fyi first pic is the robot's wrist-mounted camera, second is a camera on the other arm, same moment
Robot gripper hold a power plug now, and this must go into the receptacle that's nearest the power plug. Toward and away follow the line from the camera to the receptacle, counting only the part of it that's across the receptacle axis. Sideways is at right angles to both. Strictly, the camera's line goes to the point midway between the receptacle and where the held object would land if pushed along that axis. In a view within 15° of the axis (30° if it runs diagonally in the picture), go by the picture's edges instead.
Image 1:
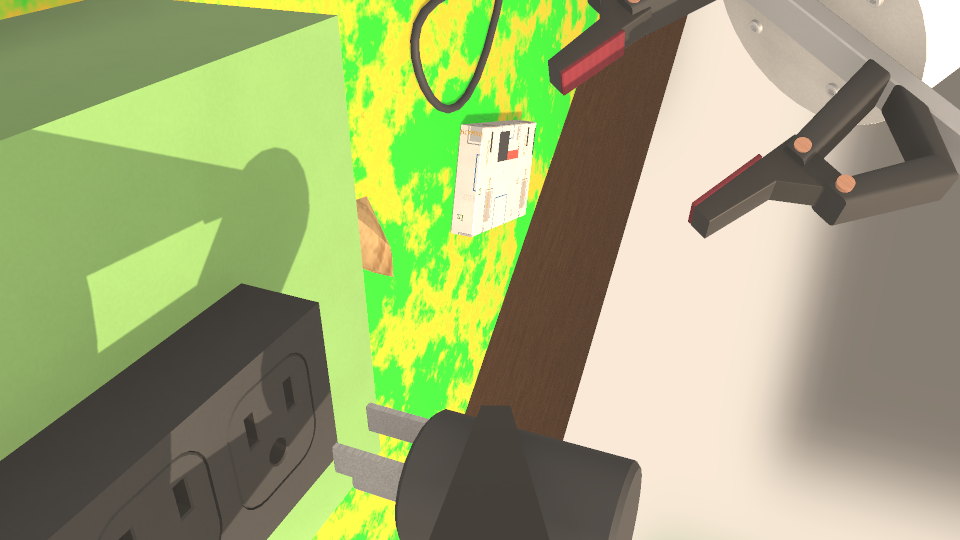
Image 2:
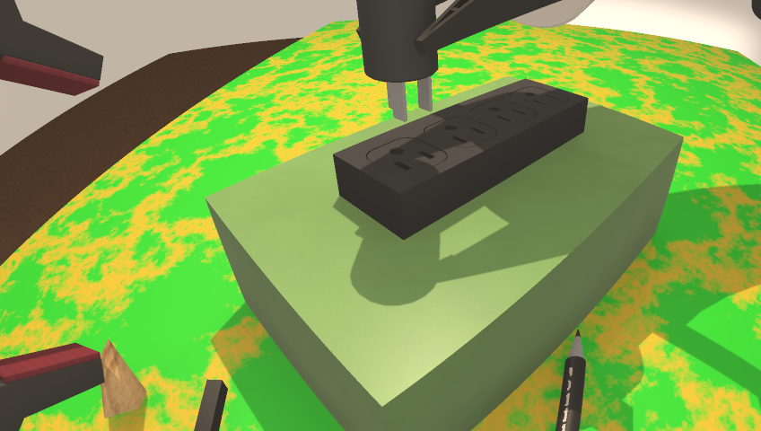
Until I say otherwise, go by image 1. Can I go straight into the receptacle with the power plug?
Yes. It's lined up and straight, so guide it straight in.

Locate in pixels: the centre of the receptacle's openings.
(275, 430)

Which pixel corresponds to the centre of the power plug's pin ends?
(354, 455)

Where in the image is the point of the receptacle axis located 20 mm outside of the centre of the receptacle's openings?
(356, 456)

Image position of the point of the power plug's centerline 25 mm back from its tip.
(467, 490)

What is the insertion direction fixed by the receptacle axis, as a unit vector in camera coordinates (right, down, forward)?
[-0.92, -0.19, 0.35]

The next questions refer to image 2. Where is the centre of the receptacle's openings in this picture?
(406, 155)

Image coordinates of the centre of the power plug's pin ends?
(404, 111)

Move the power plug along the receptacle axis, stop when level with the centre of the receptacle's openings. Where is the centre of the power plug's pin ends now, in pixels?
(407, 155)

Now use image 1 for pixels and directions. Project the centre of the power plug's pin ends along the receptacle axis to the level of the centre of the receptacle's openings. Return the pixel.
(274, 429)
